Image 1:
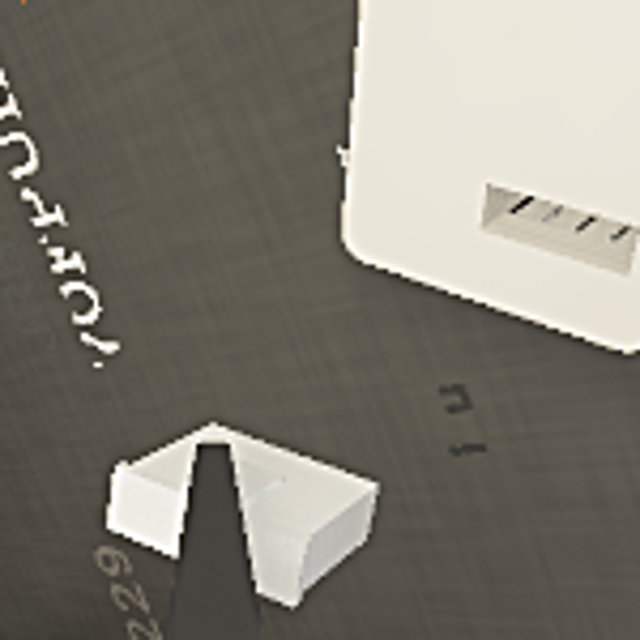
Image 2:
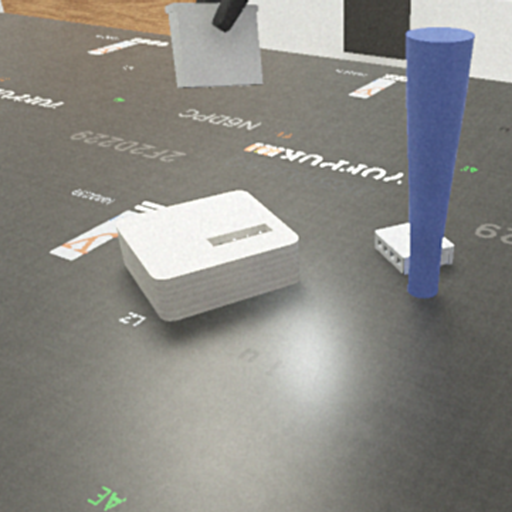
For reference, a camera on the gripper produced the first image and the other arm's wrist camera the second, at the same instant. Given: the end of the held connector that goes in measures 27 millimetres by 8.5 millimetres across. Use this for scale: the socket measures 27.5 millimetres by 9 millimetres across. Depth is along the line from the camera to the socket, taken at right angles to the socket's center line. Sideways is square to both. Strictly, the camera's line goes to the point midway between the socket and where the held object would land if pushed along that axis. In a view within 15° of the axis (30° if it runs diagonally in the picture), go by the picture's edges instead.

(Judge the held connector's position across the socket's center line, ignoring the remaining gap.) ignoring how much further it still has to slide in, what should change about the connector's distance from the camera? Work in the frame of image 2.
make it farther
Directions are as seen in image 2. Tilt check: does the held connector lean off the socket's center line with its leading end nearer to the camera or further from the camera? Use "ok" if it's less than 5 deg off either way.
Nearer
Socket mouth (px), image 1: (556, 229)
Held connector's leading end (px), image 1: (288, 479)
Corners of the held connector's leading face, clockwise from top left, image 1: (213, 423), (379, 483), (367, 538), (205, 475)
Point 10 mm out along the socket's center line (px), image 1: (529, 249)
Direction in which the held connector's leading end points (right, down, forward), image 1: [0.51, -0.22, 0.83]
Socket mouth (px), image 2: (240, 234)
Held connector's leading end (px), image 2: (220, 86)
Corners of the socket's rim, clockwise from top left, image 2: (205, 238), (265, 222), (274, 230), (213, 247)
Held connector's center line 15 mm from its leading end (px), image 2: (215, 37)
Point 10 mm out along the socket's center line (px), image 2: (237, 212)
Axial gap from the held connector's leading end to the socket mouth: 65.2 mm
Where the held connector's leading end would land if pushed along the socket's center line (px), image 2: (240, 258)
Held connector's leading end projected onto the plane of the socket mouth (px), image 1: (498, 310)
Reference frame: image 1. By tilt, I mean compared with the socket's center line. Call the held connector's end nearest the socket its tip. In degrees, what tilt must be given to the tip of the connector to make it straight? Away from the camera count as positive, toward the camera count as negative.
-16°
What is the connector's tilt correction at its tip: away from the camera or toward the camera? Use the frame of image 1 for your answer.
The tip needs 16° toward the camera.
